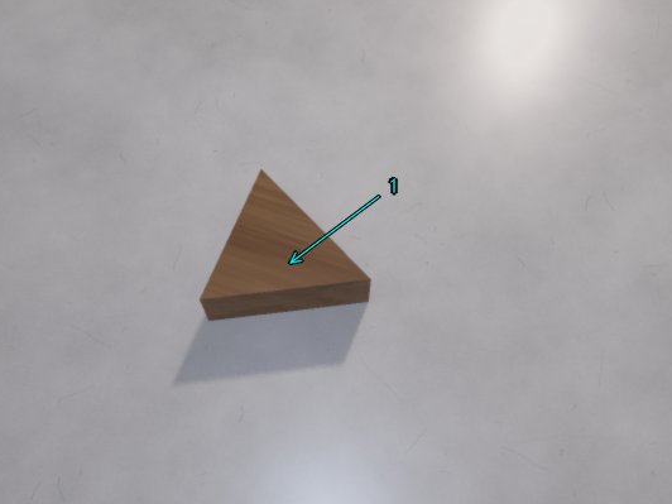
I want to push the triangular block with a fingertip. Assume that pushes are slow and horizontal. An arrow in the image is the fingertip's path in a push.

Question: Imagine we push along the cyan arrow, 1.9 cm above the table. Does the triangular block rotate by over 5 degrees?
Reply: Yes.
